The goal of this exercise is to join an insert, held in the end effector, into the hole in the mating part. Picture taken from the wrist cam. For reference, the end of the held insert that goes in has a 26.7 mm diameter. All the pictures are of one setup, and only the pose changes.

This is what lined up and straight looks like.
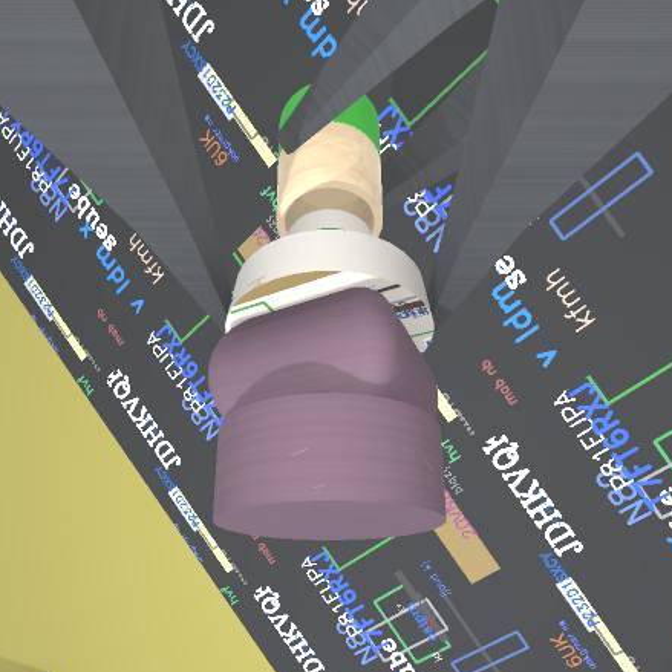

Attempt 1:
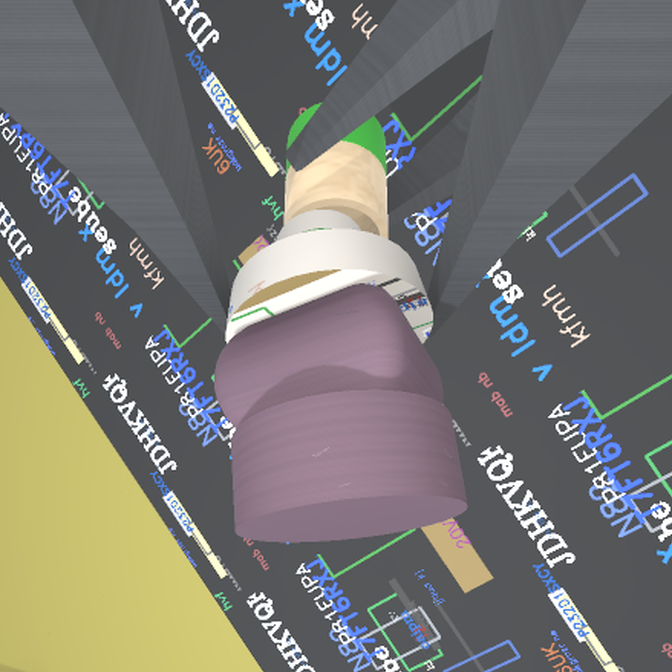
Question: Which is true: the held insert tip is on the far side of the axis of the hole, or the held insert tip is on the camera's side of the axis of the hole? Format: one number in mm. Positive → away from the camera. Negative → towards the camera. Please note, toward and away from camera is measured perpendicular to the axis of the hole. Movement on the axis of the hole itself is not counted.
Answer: -3.0
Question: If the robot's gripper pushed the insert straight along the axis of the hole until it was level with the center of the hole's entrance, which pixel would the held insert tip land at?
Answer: (319, 233)

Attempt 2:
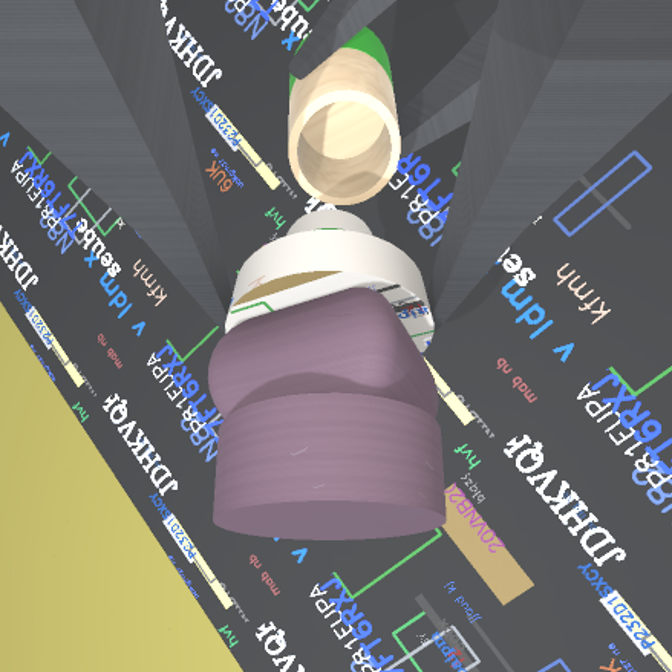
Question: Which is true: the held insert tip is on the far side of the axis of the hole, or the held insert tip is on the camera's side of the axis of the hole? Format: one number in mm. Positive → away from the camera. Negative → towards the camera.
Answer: 14.8
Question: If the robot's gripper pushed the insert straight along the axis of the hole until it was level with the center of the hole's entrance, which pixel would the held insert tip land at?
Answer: (328, 202)

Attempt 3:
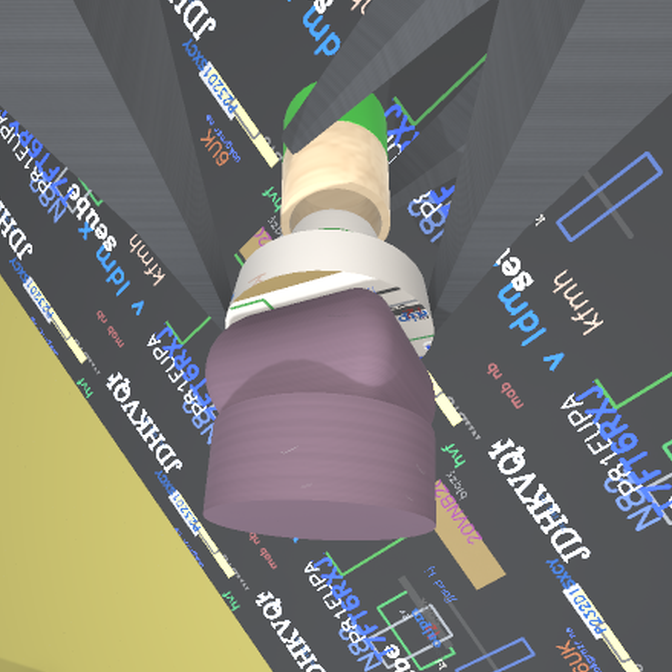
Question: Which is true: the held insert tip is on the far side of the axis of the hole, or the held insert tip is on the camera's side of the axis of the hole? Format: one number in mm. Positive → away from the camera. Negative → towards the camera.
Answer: 3.3
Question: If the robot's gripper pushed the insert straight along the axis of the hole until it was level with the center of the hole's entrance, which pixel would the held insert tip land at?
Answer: (334, 235)

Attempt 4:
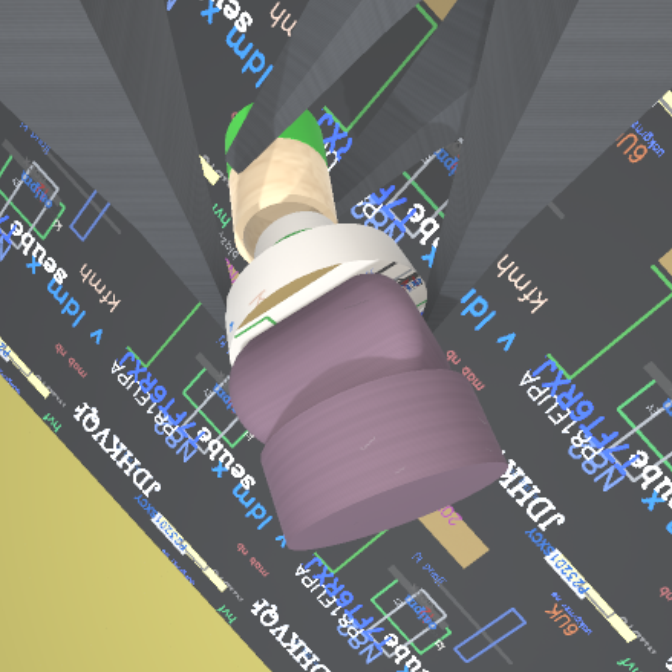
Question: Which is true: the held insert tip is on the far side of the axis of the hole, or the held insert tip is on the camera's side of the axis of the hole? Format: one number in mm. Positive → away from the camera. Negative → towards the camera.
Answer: -2.8
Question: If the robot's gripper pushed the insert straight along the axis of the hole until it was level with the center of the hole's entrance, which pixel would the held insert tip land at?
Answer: (293, 230)

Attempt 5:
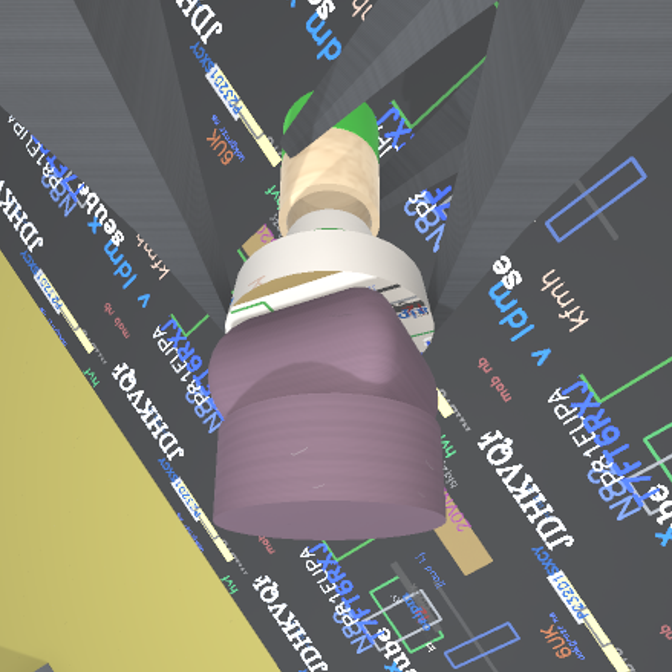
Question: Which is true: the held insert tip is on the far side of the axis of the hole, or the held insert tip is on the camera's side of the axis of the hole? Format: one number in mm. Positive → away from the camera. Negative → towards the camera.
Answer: -6.3
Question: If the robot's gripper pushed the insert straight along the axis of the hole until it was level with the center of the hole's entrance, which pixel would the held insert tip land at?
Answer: (330, 210)

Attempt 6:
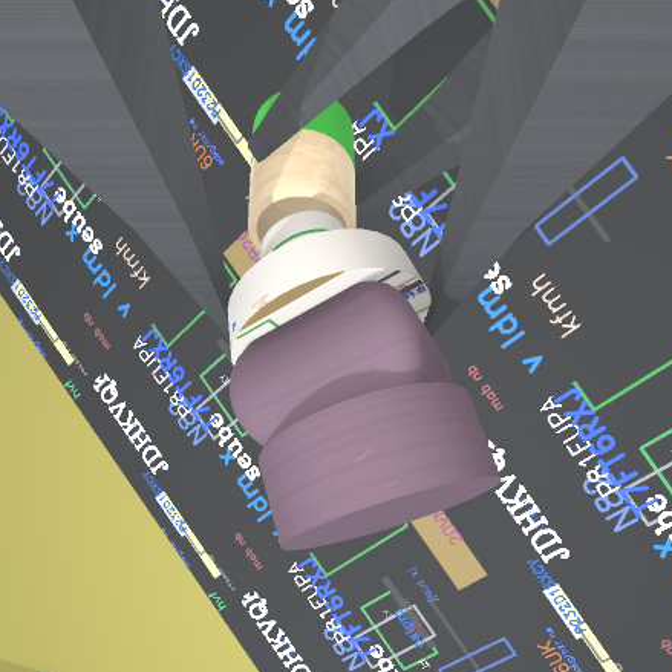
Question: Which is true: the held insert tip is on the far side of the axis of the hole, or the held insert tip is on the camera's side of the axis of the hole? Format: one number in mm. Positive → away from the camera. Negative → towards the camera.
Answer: 0.3
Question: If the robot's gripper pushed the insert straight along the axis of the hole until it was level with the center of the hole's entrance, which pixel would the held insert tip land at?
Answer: (301, 234)

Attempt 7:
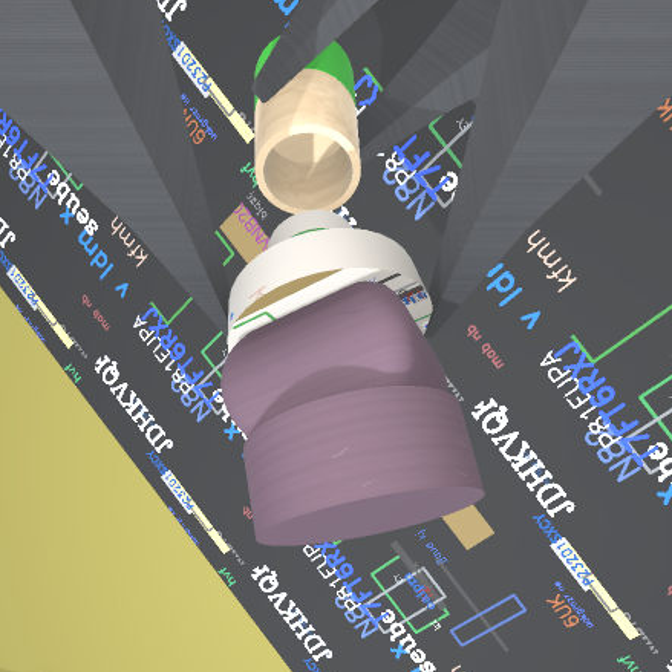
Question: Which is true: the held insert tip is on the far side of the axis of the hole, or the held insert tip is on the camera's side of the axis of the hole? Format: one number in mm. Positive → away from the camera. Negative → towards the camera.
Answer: 3.2
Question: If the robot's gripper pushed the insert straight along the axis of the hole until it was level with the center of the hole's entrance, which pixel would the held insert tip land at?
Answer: (308, 183)
